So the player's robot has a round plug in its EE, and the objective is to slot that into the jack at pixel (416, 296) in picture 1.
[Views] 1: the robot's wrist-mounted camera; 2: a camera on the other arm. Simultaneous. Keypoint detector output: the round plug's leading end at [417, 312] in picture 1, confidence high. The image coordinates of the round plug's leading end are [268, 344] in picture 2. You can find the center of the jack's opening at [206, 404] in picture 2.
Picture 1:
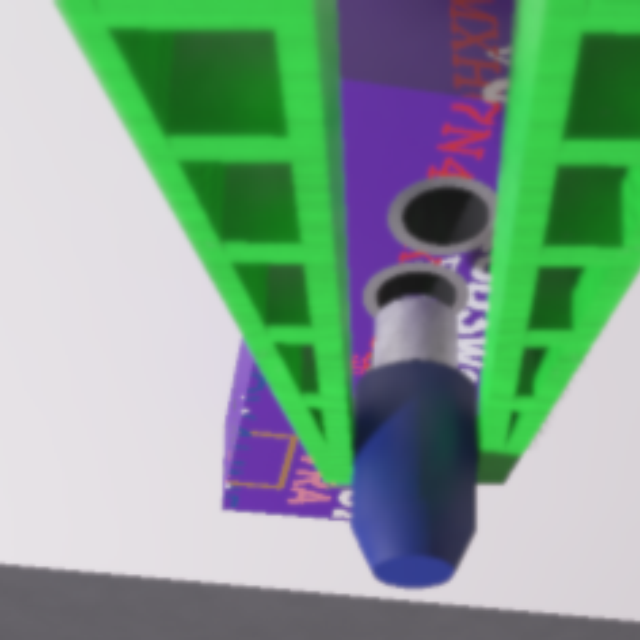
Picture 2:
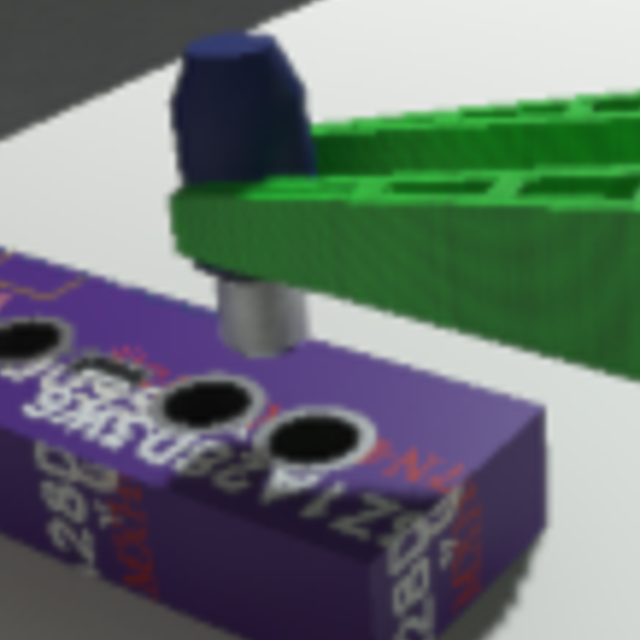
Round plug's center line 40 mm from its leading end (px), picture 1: [413, 551]
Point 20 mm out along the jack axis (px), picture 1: [419, 400]
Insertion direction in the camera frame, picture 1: [-0.01, -0.92, 0.39]
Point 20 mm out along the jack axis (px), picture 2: [191, 280]
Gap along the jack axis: 11.4 mm
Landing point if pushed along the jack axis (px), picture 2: [275, 414]
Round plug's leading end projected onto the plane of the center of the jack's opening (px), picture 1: [415, 252]
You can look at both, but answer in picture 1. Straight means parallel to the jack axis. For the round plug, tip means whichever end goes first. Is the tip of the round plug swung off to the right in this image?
Yes.
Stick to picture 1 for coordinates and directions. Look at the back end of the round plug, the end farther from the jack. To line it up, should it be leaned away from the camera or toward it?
Toward it
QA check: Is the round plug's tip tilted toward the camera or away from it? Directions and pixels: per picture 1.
The tip is tilted 3° toward the camera.
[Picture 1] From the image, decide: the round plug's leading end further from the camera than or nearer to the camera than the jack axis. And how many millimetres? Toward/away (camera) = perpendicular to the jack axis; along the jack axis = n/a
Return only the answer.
Nearer, 11.0 mm
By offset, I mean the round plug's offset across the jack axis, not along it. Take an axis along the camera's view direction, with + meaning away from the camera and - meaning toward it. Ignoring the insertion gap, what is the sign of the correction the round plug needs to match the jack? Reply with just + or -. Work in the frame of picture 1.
+
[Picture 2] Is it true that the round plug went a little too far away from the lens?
No
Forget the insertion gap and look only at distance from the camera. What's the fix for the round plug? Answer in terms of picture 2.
Move it away from the camera.
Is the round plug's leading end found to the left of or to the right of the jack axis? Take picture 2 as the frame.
Right
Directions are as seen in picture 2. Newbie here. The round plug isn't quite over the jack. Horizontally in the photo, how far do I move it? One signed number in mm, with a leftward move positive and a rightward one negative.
+9.7 mm
